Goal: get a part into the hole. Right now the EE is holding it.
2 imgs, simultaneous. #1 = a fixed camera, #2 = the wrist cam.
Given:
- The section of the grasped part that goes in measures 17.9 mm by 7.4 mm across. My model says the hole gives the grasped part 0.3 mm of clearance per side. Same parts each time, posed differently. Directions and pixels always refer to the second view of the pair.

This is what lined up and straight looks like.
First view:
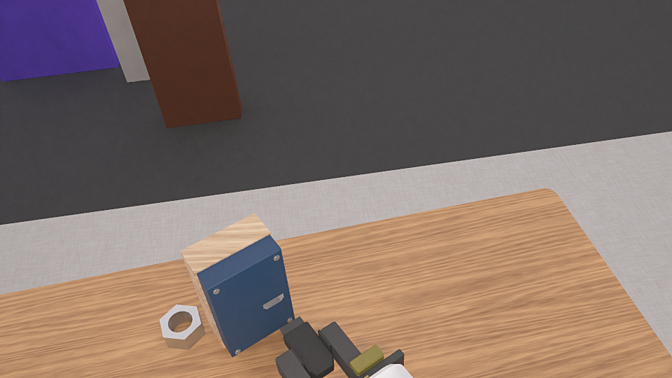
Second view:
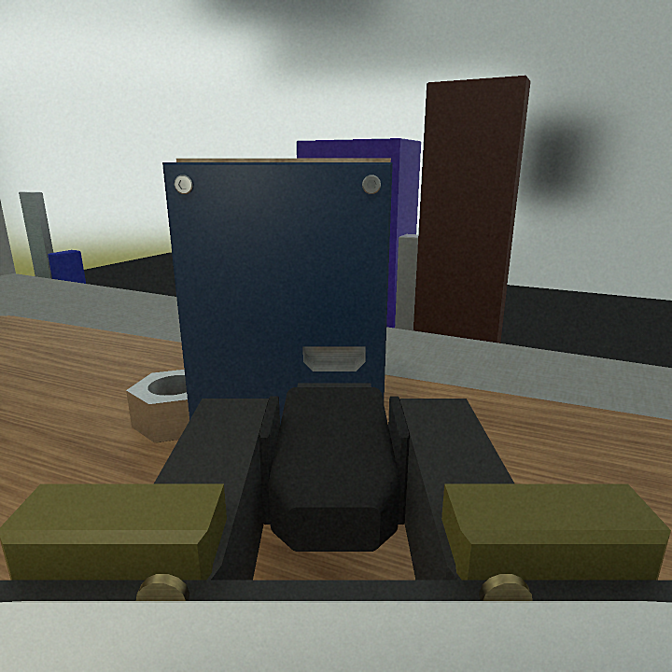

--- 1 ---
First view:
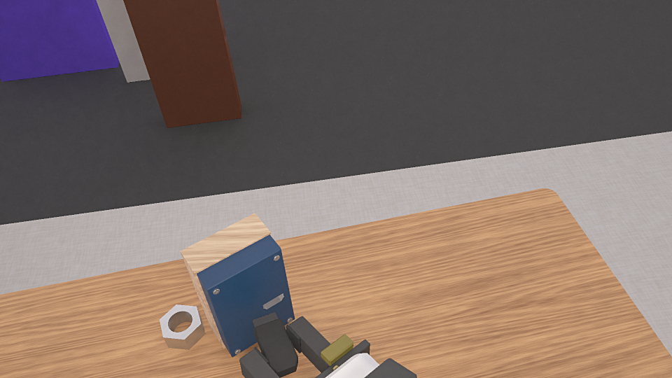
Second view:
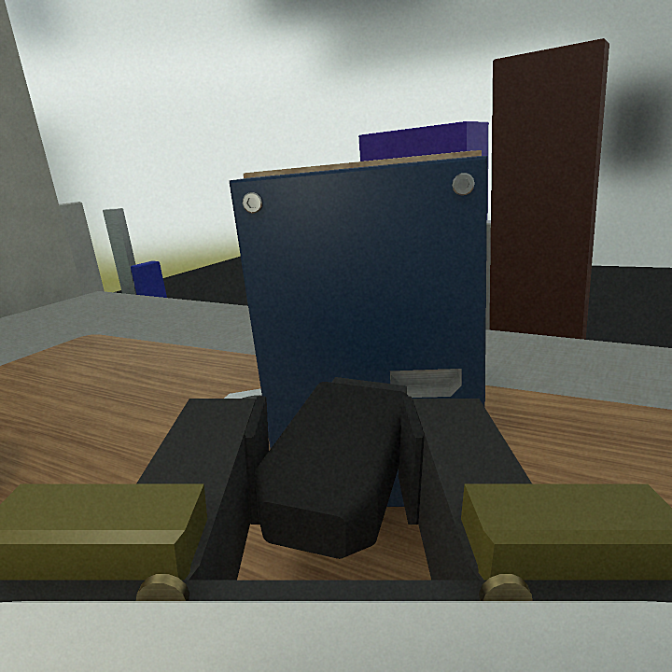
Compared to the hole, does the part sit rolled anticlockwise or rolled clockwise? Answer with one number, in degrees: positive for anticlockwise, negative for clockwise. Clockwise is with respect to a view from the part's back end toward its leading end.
-5
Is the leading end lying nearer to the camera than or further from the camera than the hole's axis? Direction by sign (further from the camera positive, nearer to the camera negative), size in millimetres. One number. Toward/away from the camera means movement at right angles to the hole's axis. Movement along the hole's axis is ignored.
-1.7
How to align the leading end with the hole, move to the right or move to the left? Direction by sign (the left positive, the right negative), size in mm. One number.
-14.0
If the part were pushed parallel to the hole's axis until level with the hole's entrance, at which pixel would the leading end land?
[372, 377]
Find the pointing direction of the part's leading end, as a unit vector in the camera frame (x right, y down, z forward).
[0.29, -0.35, 0.89]
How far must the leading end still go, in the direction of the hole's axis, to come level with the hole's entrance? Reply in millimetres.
10.2 mm
